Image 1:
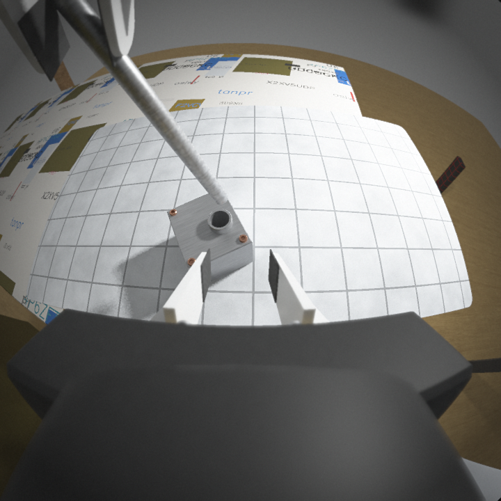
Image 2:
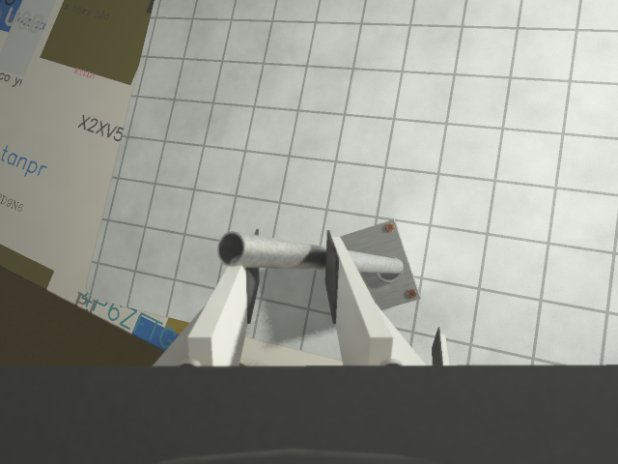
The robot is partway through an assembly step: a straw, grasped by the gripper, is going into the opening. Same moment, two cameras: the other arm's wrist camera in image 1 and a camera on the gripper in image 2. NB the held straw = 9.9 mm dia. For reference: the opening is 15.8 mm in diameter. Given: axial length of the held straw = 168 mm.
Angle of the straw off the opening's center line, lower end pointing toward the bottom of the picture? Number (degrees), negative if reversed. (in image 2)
0

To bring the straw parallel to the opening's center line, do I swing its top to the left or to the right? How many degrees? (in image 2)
right, 16°

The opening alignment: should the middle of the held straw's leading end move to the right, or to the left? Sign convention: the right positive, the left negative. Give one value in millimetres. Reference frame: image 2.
-5

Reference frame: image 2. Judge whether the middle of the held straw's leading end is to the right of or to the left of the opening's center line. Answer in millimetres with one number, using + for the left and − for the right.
-5

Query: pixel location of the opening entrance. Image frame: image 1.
[219, 219]

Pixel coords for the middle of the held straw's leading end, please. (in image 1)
[221, 198]

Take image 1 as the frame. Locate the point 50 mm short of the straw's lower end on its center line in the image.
[186, 151]

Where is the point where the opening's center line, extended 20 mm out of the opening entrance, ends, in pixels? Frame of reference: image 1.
[215, 204]

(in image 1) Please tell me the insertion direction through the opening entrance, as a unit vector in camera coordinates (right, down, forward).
[0.02, 0.40, 0.92]

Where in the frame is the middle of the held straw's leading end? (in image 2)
[396, 266]

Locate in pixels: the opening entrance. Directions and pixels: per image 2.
[388, 269]

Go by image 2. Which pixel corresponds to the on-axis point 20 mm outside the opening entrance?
[388, 268]

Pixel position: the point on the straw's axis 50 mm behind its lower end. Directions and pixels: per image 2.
[371, 263]

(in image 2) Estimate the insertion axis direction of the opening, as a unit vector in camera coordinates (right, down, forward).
[0.22, 0.13, 0.97]

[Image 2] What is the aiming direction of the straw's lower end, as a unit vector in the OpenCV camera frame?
[0.48, 0.11, 0.87]

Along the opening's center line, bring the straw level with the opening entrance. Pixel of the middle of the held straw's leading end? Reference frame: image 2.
[395, 267]

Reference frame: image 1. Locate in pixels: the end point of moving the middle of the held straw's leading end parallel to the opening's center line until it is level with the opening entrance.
[225, 216]
